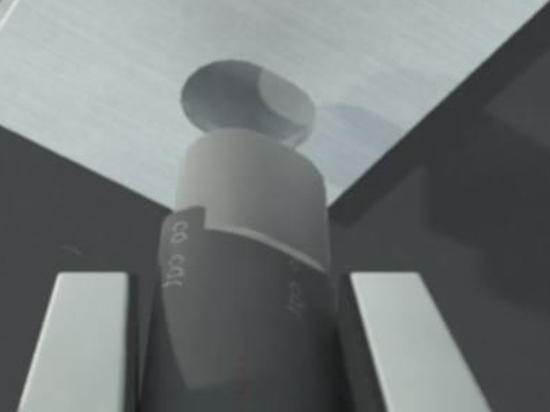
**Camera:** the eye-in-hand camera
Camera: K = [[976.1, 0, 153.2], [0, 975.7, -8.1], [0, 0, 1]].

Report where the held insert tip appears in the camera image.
(252, 175)
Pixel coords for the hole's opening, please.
(248, 109)
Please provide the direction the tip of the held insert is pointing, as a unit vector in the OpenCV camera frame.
[0.11, -0.57, 0.82]
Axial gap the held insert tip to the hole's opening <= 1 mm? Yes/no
no
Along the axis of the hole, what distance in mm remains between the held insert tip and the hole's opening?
15.4 mm
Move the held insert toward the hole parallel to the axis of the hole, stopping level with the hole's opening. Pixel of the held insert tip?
(255, 95)
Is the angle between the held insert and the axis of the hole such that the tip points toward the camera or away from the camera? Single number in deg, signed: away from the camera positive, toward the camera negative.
0
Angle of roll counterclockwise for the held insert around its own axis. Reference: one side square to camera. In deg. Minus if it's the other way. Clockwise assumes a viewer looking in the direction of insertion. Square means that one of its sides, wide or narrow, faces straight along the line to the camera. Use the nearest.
-31
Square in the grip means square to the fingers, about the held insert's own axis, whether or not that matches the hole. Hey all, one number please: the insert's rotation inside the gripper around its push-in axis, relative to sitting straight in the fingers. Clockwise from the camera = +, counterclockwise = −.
29°
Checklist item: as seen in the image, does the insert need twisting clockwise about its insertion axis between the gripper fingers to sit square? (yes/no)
No
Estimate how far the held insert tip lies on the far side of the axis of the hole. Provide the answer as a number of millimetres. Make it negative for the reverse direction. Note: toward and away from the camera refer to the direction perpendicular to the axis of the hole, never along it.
-2.7
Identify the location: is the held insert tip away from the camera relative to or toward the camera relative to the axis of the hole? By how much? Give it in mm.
toward, 2.7 mm
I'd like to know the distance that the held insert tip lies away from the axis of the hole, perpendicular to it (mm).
2.8 mm
